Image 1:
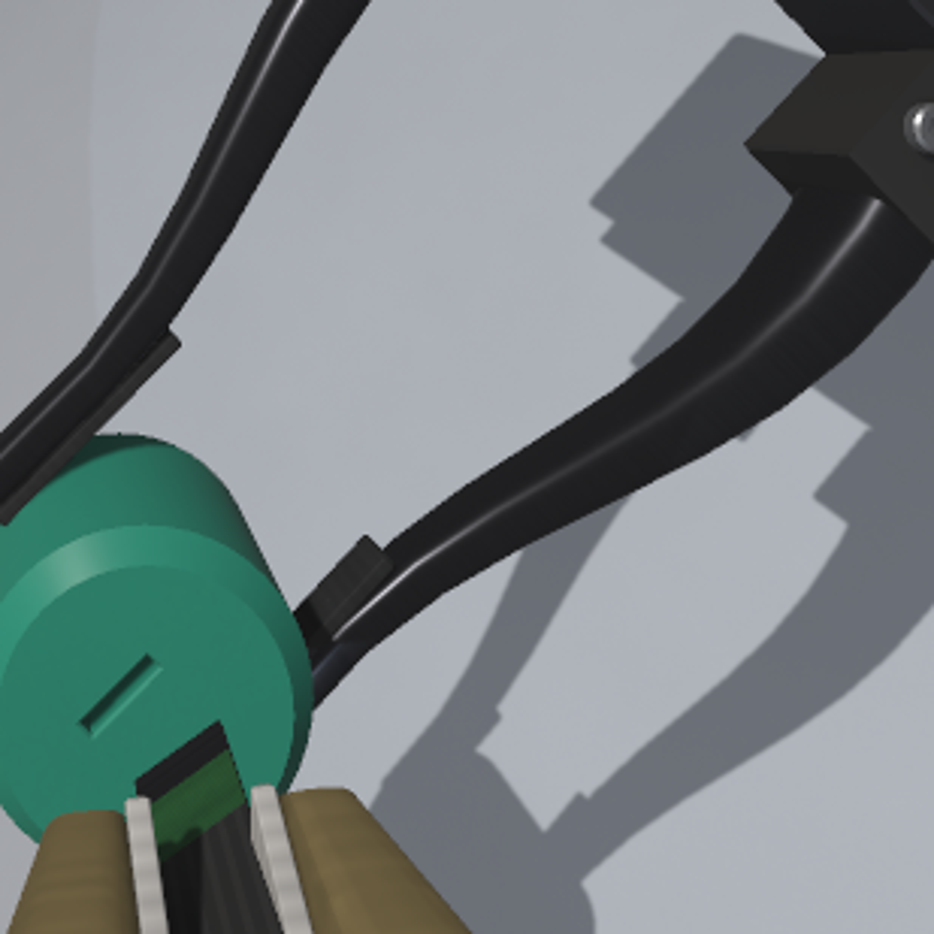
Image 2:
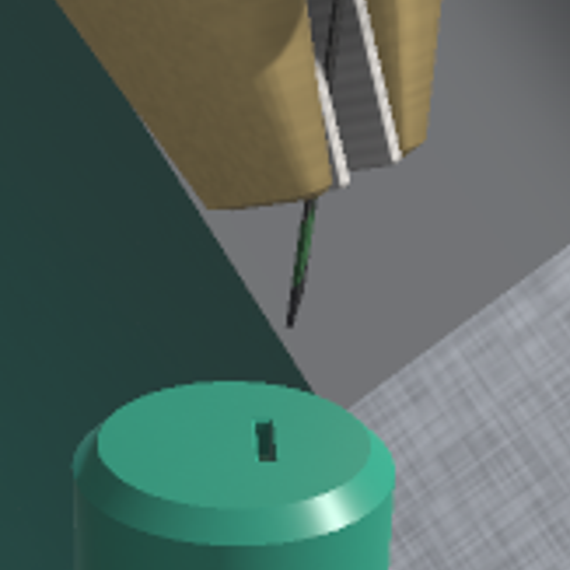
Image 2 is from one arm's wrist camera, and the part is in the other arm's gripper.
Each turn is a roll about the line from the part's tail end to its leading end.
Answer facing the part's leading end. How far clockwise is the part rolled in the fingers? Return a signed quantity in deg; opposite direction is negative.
29
